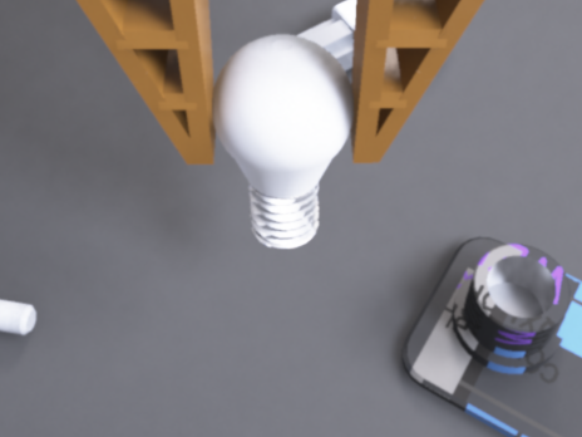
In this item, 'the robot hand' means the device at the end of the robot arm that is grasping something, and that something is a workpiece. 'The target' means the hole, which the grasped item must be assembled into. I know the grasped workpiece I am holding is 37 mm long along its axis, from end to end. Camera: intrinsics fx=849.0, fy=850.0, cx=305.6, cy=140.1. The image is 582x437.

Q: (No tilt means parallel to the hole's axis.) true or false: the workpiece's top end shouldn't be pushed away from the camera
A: true
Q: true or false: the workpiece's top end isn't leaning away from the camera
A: false
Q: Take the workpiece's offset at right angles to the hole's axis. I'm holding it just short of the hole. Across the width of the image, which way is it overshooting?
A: To the left.
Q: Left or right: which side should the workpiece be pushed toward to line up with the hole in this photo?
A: right
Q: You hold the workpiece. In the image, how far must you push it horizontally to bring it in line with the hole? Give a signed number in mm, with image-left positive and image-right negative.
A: -44 mm
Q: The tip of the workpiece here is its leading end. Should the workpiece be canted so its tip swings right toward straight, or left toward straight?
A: Left
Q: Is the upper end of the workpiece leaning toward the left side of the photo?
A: Yes
